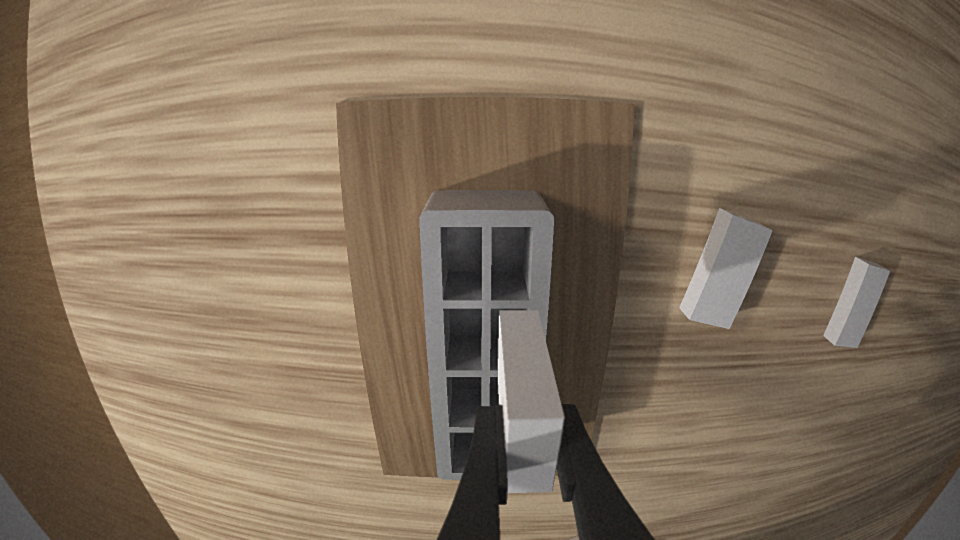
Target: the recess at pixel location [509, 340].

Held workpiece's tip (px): (517, 344)
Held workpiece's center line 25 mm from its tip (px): (522, 386)
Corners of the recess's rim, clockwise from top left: (490, 308), (529, 308), (525, 370), (489, 370)
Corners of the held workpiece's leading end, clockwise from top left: (499, 310), (537, 310), (533, 375), (497, 375)
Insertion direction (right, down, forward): [0.00, -0.38, 0.93]
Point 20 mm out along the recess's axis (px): (512, 369)
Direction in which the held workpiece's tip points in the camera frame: [0.00, -0.37, 0.93]
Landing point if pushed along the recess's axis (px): (513, 321)
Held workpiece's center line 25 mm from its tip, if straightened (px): (523, 387)
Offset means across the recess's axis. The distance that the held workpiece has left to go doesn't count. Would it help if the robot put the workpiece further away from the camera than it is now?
Yes
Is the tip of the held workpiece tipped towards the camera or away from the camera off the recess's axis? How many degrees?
0.5° away
